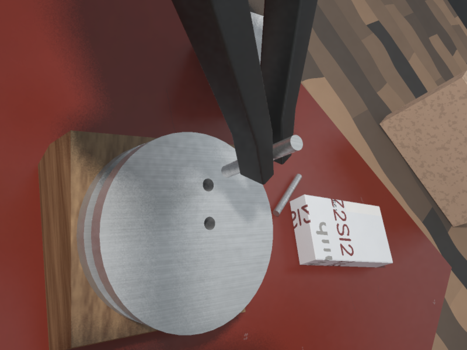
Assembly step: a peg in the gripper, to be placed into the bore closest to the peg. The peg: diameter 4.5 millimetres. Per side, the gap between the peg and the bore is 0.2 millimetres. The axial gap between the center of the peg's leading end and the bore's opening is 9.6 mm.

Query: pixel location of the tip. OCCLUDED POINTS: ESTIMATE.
x=226, y=171
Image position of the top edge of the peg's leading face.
x=225, y=165
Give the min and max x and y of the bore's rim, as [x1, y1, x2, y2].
[202, 178, 213, 191]
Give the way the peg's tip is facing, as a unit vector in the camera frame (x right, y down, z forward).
[-0.53, 0.20, 0.83]
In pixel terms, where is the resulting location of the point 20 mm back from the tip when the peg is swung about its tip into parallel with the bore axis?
x=264, y=163
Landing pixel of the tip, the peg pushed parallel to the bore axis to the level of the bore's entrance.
x=211, y=174
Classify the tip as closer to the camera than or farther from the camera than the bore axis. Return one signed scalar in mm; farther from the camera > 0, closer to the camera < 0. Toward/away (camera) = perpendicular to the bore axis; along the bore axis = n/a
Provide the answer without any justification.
2.3
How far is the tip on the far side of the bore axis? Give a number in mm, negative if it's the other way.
2.3
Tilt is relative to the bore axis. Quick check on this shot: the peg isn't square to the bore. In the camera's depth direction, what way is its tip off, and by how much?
Away from the camera, 3°
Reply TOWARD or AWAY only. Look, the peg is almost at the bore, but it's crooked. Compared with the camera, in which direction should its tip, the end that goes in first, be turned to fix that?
TOWARD
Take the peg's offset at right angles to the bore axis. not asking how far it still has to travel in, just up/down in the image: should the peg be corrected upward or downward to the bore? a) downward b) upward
a
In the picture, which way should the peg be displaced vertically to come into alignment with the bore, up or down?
Down
